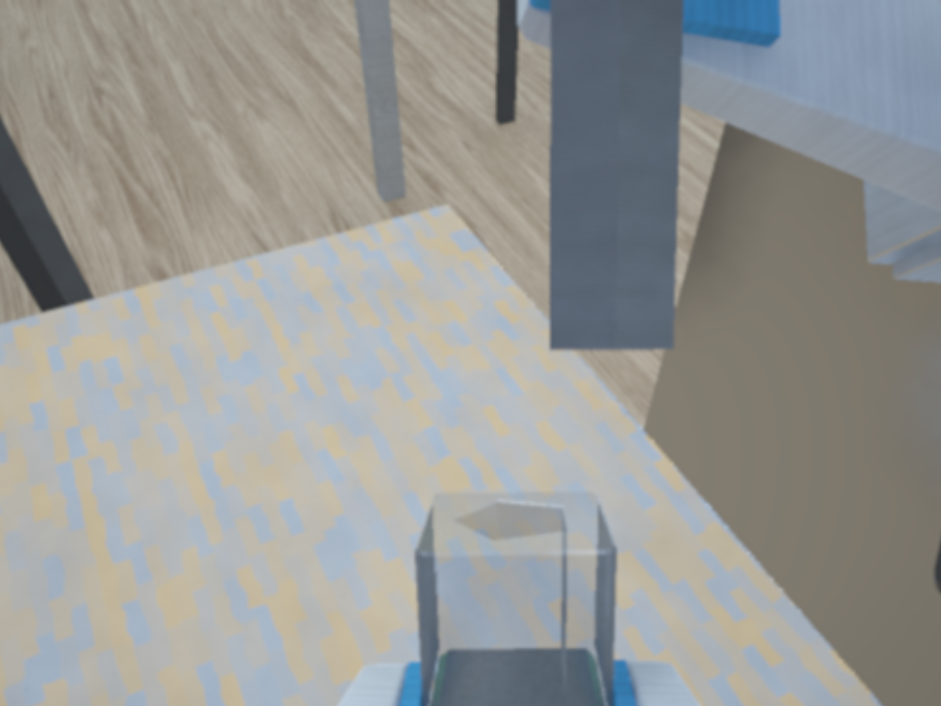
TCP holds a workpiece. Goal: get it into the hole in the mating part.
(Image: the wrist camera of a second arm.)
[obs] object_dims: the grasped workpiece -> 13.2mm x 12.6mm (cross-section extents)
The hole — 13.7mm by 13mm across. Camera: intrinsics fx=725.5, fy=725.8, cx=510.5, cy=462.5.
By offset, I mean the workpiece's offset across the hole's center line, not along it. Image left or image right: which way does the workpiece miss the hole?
Image right

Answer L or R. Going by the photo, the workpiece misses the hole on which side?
R

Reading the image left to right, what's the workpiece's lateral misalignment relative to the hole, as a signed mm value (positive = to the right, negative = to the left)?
+10.6 mm

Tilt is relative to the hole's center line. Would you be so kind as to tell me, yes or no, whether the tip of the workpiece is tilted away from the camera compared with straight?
No

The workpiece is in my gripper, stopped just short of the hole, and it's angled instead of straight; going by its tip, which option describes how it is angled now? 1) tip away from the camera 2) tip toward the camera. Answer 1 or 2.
2

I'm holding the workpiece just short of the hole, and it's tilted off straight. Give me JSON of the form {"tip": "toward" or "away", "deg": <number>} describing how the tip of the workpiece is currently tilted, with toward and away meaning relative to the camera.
{"tip": "toward", "deg": 6}
